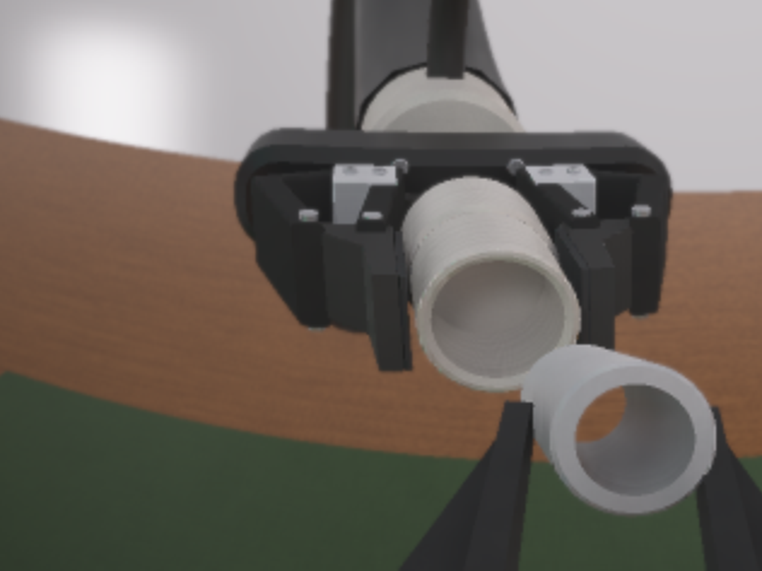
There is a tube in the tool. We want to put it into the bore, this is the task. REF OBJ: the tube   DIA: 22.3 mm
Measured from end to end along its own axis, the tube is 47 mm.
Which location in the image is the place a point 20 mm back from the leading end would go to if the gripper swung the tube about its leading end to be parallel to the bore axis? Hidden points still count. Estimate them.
(611, 458)

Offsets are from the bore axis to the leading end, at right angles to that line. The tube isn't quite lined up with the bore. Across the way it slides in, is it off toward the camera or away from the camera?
away

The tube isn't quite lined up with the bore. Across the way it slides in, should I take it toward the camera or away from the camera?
toward

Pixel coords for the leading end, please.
(581, 401)

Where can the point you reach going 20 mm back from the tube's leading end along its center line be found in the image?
(600, 415)

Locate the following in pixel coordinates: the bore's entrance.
(499, 324)

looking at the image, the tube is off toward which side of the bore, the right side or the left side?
the right side

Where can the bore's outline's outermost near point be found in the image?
(476, 267)

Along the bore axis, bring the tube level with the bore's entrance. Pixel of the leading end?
(552, 343)

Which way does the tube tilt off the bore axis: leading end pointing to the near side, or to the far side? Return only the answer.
Far side

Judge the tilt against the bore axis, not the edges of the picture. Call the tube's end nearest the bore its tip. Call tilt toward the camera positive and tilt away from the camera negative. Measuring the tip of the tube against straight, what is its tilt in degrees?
-24°

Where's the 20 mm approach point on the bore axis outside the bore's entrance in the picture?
(516, 368)

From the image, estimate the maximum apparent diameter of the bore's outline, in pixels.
135

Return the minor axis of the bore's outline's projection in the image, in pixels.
117
